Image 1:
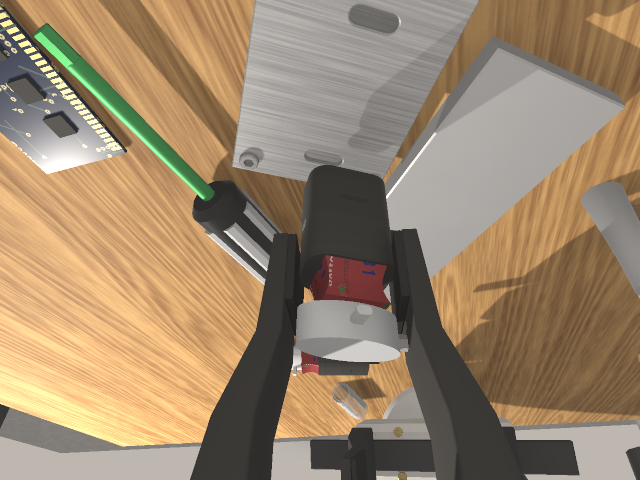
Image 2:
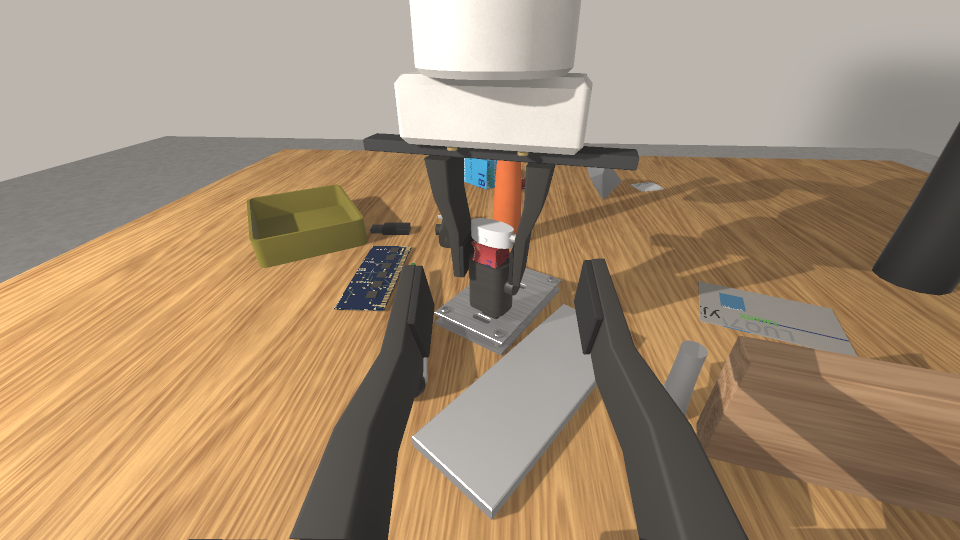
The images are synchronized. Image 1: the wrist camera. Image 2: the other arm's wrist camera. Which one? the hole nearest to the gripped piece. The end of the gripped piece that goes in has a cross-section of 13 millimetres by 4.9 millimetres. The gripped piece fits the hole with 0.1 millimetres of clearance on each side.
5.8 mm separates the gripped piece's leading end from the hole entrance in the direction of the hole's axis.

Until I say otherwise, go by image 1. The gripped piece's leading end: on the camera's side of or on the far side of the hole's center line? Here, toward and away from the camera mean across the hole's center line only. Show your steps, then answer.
Image 1: leading end at (342, 173), hole at (324, 158)
Image 2: leading end at (490, 314), hole at (481, 318)
Let g be the gap along the axis, d the offset away from image 1's camera, and s the offset to the right in image 1
s ≈ 6.4 mm
In image 1 it looks 4.8 mm out along the axis: 0.65 g + 0.76 d - 0.03 s = 4.8
In image 2 it looks 2.4 mm out along the axis: 0.77 g - 0.6 d - 0.19 s = 2.4
Solving: g = 5.9 mm, d = 1.5 mm
So: far side
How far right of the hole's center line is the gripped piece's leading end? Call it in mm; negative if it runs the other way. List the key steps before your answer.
Leading end at (342, 173), hole at (324, 158)
Gap along the axis ≈ 5.8 mm
Pushed straight in, it lands at (342, 161)
Its miss has a component of 18.5 px right
Scale that way ≈ 2.89 px/mm
Offset = 18.5 / 2.89 = 6.4 mm
So: 6.4
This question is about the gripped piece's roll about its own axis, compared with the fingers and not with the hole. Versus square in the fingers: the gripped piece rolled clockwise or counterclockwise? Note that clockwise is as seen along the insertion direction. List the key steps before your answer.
Across its leading end, its midline runs from (325, 169) to (359, 176)
Square in the fingers, that would run from (324, 173) to (361, 172)
So it's rolled about 20° clockwise
So: clockwise
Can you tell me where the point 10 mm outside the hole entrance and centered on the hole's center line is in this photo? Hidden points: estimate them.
(323, 178)
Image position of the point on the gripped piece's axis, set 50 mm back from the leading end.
(347, 303)
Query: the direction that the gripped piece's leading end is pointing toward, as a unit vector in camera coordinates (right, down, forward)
[0.01, -0.79, 0.61]
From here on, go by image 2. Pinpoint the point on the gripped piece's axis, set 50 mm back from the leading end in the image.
(491, 245)
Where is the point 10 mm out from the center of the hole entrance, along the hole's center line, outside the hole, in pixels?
(481, 306)
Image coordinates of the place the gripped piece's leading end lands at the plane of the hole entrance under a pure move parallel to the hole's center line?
(490, 321)
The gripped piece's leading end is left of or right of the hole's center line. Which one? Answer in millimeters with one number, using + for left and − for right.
-5.7
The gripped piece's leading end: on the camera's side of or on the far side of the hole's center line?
camera's side
